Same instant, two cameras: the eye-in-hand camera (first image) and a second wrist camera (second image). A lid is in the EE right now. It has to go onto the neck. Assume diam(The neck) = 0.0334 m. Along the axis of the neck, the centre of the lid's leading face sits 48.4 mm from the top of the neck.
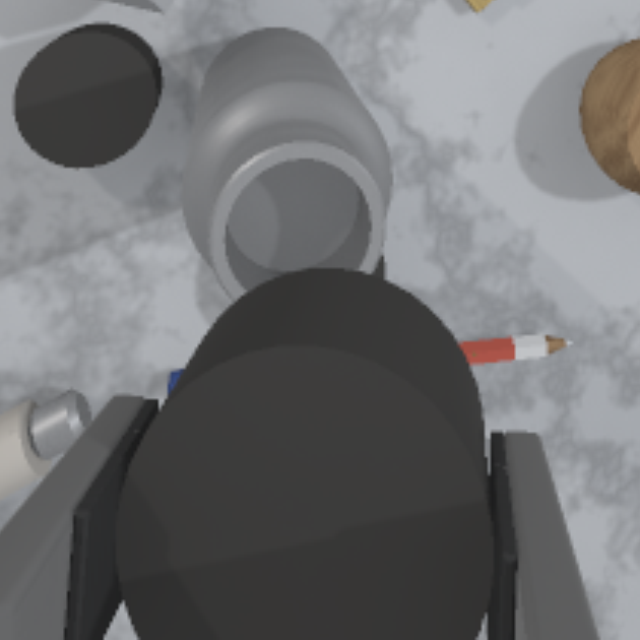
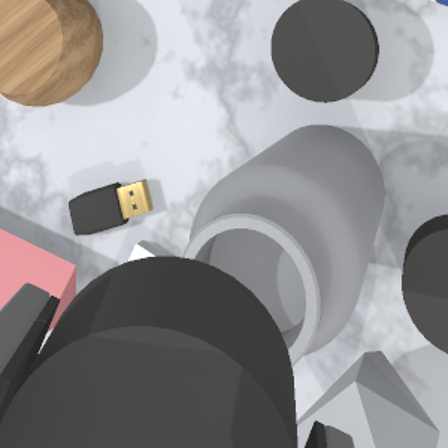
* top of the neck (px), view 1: [299, 233]
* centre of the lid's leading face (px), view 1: [330, 425]
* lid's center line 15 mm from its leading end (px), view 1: [309, 515]
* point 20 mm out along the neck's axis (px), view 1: [309, 283]
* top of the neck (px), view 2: [245, 294]
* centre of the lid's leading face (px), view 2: [167, 387]
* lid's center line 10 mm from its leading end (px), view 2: [155, 436]
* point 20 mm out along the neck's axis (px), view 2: [216, 334]
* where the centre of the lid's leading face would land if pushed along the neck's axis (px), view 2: [252, 275]
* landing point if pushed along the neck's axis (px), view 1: [299, 257]
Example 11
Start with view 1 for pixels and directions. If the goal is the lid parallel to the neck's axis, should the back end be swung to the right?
yes
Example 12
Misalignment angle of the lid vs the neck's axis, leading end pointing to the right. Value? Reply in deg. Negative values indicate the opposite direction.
15
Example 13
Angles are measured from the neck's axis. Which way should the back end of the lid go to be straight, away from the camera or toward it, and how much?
Away from the camera, 5 degrees.
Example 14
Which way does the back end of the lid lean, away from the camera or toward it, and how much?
Toward the camera, 5 degrees.
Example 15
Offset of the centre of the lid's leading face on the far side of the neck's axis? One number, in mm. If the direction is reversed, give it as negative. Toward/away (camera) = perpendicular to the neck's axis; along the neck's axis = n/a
4
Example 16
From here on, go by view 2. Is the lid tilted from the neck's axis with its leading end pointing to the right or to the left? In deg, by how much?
left, 14°
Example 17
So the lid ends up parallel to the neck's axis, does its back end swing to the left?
yes
